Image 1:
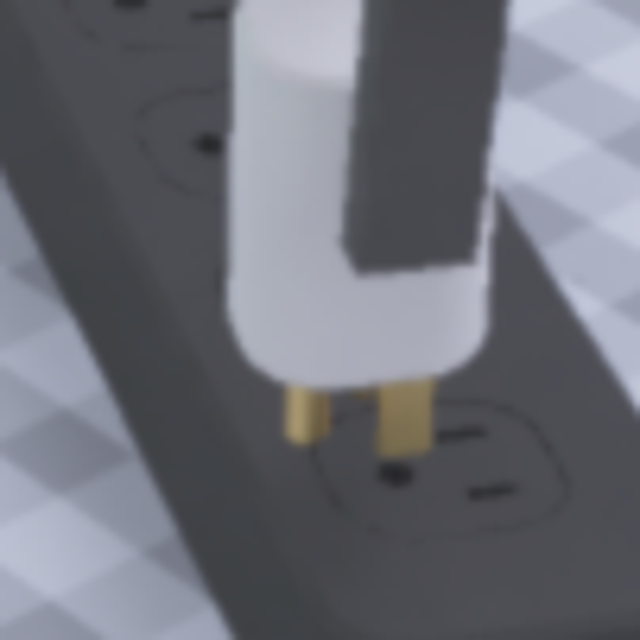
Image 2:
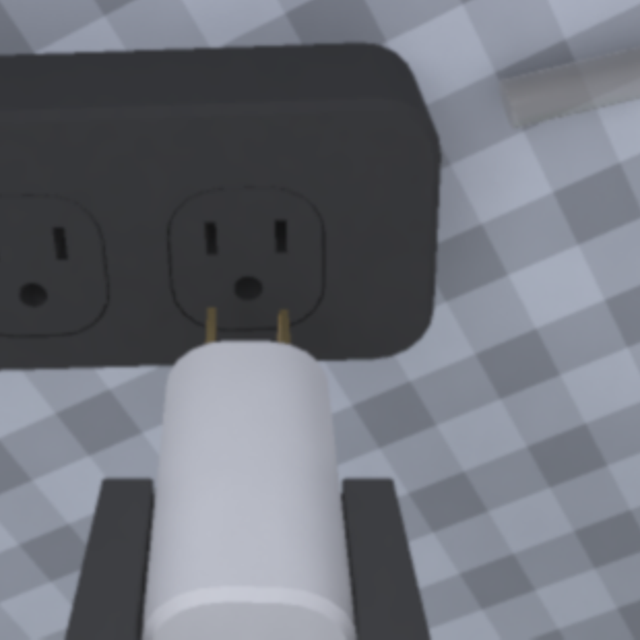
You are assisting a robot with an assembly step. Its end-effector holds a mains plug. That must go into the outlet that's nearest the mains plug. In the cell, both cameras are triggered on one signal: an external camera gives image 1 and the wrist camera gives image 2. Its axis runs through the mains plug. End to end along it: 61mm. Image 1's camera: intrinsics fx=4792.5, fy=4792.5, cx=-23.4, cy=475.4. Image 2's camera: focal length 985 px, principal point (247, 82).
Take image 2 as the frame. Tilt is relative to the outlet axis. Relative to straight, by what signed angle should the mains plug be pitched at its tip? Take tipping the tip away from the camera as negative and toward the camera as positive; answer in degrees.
-3°
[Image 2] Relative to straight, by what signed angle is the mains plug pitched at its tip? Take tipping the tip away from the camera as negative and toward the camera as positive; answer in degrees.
+3°
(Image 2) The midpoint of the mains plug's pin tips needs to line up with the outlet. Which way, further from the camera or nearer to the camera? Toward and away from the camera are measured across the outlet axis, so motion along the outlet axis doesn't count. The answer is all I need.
Nearer
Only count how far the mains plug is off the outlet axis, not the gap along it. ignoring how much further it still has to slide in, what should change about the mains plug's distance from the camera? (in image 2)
make it closer
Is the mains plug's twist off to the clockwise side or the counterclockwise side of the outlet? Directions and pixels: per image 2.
clockwise
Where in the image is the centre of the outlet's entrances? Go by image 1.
(438, 468)
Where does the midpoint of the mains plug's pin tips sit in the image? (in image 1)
(351, 428)
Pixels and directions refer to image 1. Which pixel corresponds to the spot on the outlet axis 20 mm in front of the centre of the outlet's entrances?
(452, 340)
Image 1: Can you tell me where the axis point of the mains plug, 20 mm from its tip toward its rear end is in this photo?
(356, 300)
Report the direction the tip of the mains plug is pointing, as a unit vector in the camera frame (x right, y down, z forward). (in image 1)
[0.01, 0.79, 0.61]
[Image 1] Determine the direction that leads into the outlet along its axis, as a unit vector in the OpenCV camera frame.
[-0.03, 0.80, 0.60]
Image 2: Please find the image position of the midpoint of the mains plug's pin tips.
(246, 343)
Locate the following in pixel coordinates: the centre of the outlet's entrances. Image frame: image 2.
(247, 261)
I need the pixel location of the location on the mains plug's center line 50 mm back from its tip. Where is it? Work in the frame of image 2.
(247, 595)
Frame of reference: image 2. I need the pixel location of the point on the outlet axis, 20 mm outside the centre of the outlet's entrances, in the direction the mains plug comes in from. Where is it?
(246, 330)
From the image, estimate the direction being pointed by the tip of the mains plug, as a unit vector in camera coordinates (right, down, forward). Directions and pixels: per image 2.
[0.00, -0.44, 0.90]
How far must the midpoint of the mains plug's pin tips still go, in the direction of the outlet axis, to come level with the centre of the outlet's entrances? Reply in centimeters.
0.8 cm
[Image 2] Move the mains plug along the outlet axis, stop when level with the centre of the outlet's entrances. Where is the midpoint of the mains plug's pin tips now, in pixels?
(246, 317)
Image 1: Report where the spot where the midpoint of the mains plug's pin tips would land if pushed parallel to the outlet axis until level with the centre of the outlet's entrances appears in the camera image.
(346, 478)
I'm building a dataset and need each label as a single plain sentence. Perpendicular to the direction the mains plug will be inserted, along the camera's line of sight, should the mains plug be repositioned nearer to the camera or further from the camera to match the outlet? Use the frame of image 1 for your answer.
It should be repositioned further from the camera.
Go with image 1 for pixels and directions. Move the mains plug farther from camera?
Yes
